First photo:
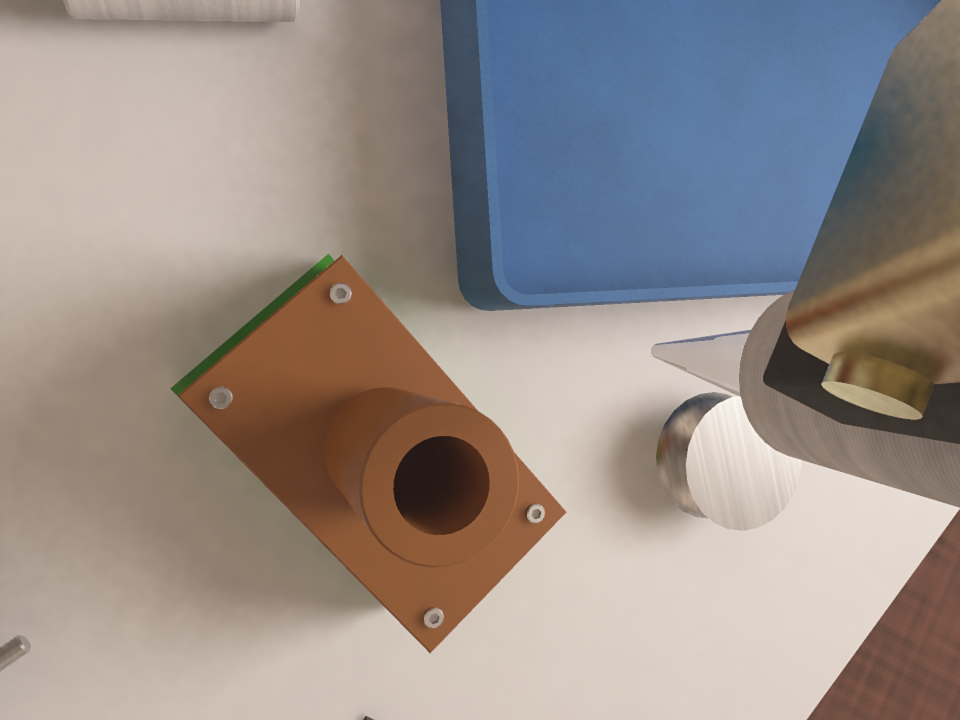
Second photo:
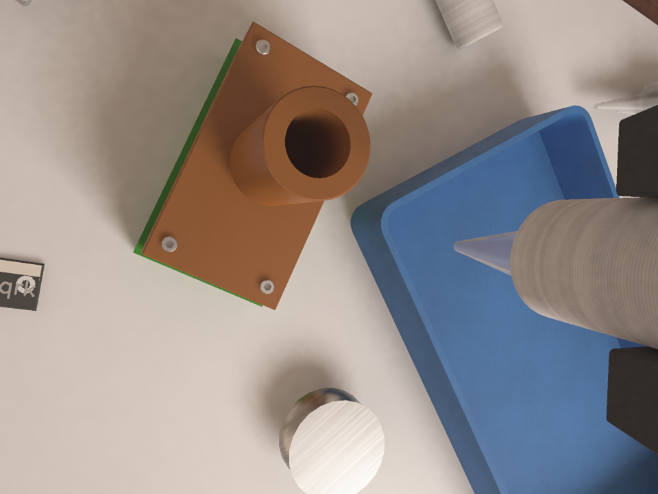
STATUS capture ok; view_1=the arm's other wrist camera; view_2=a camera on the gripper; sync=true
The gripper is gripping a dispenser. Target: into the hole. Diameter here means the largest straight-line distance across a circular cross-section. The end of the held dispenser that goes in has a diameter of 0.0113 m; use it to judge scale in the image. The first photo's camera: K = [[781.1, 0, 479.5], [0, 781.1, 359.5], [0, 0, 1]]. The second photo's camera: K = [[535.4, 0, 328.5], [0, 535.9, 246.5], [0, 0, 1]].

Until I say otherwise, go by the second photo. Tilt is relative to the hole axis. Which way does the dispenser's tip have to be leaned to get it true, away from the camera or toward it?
Toward
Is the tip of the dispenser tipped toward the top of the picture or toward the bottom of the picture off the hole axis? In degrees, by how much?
0 degrees
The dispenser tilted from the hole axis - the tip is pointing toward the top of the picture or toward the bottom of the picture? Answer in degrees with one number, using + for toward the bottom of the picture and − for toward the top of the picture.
0
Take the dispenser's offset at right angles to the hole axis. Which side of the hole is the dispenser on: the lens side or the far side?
the far side
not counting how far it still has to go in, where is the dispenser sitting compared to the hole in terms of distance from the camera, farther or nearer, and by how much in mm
farther, 28.2 mm
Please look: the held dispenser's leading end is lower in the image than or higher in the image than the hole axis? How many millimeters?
lower, 24.7 mm
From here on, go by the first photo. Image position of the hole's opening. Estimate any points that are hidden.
[442, 485]
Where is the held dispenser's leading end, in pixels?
[657, 350]
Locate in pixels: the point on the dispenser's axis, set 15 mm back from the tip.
[714, 358]
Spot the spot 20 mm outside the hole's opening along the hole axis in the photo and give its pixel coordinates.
[484, 513]
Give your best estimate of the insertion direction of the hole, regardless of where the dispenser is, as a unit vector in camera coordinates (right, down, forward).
[-0.30, -0.02, 0.95]
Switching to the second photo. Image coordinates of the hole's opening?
[318, 143]
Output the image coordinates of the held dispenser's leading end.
[457, 246]
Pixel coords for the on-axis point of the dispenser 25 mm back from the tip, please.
[527, 255]
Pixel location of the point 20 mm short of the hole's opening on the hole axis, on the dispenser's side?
[353, 128]
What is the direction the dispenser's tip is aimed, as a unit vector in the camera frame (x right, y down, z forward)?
[-0.26, -0.06, 0.96]
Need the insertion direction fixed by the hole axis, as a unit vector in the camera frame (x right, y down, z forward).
[-0.32, -0.05, 0.95]
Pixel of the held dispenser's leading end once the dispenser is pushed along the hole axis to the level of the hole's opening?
[444, 245]
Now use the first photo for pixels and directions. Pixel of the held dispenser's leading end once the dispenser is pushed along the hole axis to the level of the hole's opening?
[638, 350]
